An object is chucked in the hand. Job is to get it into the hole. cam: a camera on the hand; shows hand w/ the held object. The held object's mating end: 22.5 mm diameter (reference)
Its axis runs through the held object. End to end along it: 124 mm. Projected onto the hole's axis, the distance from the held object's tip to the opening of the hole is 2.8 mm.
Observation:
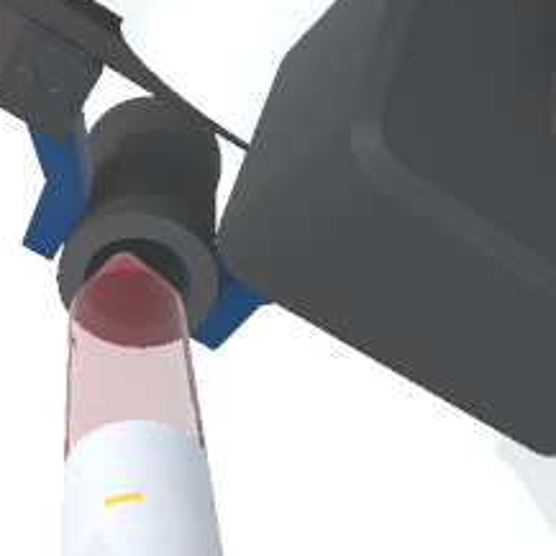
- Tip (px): [123, 263]
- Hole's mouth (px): [136, 284]
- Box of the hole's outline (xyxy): [83, 238, 190, 327]
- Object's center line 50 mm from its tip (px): [133, 422]
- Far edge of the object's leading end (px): [122, 274]
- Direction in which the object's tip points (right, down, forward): [-0.02, -0.60, 0.80]
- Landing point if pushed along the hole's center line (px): [124, 256]
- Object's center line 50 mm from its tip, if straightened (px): [99, 424]
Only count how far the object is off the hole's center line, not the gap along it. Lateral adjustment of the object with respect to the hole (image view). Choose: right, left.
Right
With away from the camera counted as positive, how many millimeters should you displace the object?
6.8 mm
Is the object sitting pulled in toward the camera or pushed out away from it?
Pulled in toward the camera, 6.8 mm.
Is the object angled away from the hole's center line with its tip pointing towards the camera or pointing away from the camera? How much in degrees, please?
Away, 1.2°
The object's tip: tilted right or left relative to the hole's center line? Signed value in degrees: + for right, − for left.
-6.3
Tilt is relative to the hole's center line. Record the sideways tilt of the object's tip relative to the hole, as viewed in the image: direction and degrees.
Left, 6.3°
